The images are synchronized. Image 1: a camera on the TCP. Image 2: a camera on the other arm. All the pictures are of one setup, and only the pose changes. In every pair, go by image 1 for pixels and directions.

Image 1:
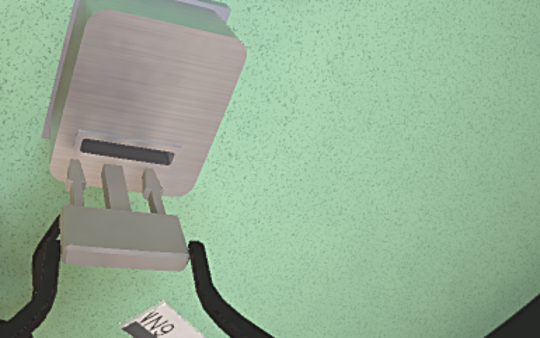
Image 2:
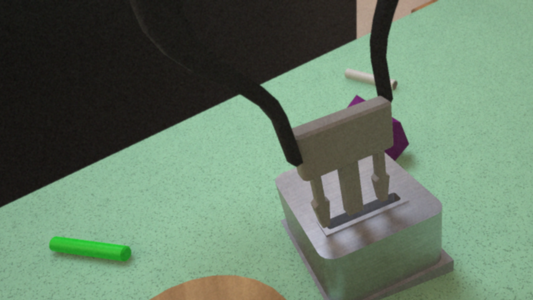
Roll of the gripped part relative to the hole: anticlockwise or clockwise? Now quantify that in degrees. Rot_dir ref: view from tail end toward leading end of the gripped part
Anticlockwise, 2 degrees
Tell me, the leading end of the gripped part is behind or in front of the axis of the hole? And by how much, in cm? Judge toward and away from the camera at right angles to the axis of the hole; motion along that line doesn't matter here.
Behind, 0.14 cm
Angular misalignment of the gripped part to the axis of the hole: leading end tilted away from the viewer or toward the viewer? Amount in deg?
Toward, 1 degree
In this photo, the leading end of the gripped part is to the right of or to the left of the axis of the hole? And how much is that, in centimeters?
Left, 0.69 cm

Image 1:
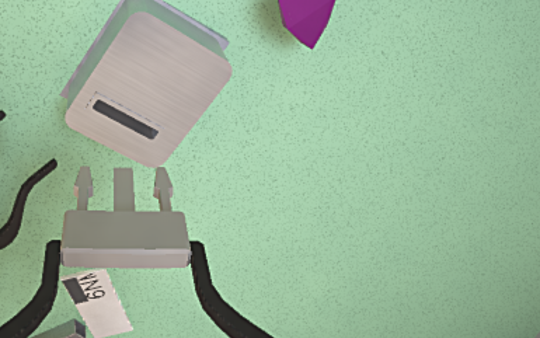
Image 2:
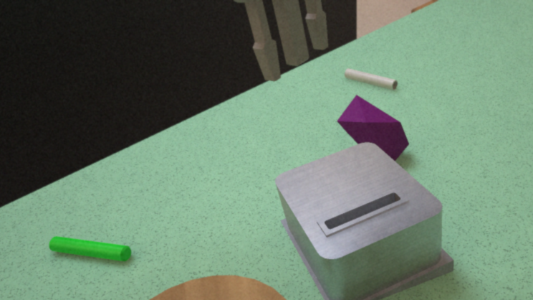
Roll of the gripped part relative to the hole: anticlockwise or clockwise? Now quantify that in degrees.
Anticlockwise, 30 degrees
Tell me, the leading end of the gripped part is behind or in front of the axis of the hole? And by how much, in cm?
In front, 1.62 cm
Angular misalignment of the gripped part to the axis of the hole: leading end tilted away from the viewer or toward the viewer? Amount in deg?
0 degrees
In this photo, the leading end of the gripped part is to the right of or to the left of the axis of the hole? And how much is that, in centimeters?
Left, 0.25 cm

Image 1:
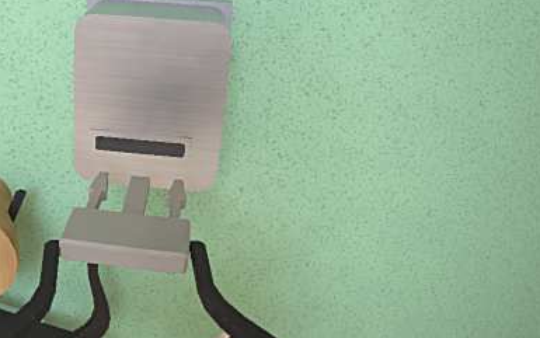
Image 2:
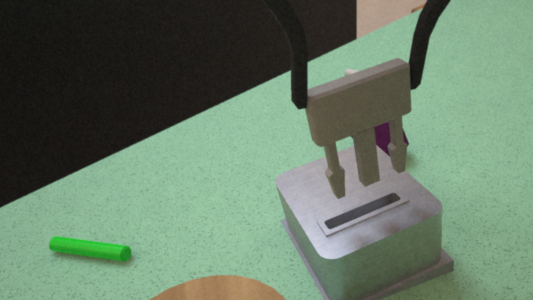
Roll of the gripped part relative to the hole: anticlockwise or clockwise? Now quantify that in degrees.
0 degrees
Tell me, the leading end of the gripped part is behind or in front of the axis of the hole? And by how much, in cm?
Behind, 0.46 cm
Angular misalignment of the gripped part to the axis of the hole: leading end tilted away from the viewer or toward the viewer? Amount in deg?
Toward, 1 degree
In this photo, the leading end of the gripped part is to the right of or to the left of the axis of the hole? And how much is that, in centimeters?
Right, 0.31 cm

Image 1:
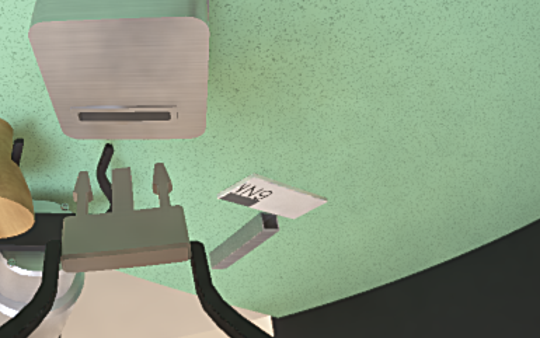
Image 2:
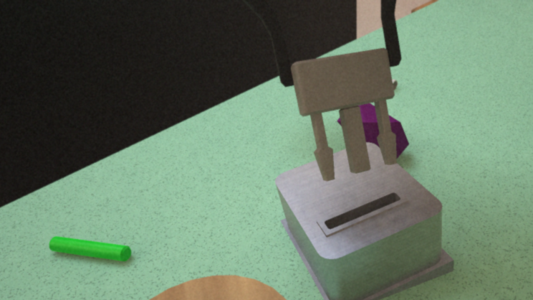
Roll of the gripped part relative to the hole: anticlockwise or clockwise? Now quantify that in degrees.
Anticlockwise, 1 degree
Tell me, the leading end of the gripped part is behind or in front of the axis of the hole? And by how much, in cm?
Behind, 0.28 cm
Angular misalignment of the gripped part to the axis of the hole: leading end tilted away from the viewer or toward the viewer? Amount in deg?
Away, 27 degrees
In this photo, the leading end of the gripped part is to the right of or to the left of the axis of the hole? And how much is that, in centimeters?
Right, 0.05 cm
